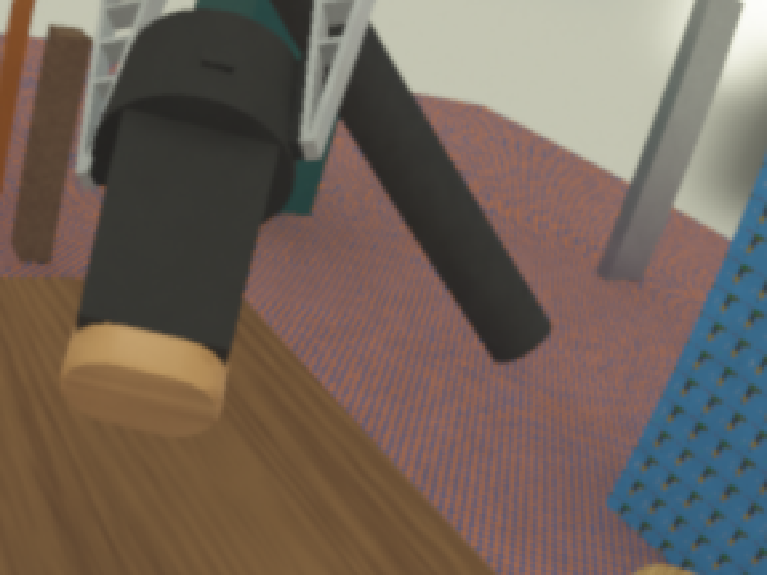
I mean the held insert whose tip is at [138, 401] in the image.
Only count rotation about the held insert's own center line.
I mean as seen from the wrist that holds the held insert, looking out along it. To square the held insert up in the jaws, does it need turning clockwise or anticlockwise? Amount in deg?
clockwise, 29°
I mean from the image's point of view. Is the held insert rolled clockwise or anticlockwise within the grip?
clockwise
